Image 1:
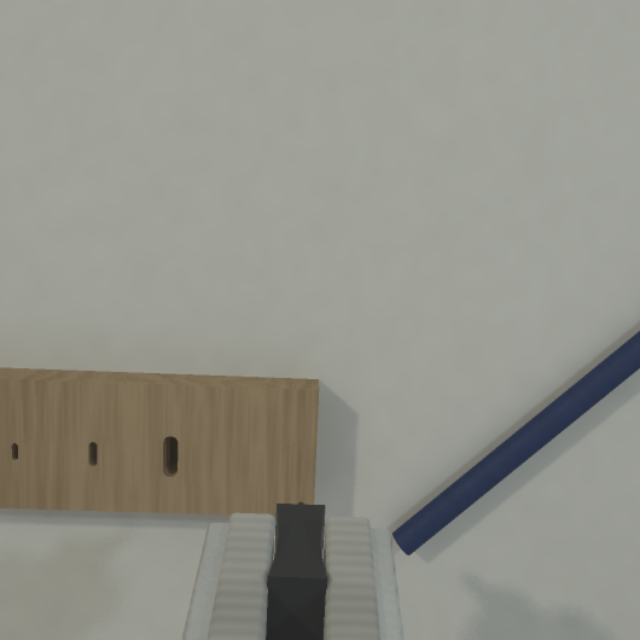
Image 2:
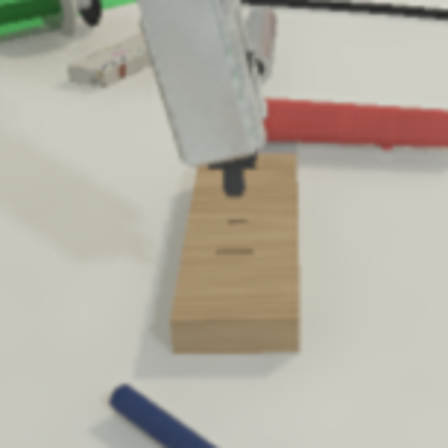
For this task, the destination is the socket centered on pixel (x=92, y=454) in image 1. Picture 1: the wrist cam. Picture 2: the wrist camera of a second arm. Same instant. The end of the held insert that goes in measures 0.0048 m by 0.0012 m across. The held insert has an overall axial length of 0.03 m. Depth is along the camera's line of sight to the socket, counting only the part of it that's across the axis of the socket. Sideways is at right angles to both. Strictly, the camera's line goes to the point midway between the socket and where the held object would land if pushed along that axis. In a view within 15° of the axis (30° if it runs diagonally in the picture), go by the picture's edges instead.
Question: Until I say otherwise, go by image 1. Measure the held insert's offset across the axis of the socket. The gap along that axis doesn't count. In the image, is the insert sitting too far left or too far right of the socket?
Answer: Right
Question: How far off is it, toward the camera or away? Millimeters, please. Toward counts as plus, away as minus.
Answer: +18.8 mm
